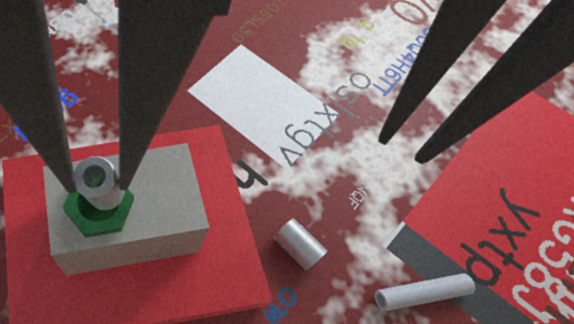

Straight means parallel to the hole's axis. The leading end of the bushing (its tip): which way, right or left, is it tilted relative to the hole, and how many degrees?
Right, 7.7°

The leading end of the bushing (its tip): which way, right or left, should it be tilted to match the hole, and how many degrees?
Left, 7.7°

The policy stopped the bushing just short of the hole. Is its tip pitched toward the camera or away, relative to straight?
Its tip is pitched away from the camera.

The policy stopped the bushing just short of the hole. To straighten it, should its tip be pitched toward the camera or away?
Its tip should be pitched toward the camera.

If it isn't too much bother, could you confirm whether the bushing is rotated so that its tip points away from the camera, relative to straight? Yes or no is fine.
Yes

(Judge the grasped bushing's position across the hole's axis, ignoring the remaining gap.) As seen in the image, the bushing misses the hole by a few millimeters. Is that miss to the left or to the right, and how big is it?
To the right, 5 mm

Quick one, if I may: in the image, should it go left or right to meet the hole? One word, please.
left
